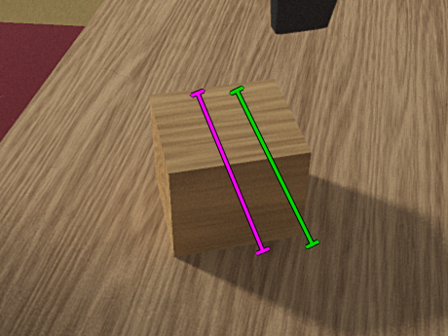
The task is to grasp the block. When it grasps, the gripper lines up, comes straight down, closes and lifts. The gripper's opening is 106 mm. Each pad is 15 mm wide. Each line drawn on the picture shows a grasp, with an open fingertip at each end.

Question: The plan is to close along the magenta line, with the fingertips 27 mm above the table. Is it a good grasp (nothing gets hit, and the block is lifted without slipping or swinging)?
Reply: Yes.
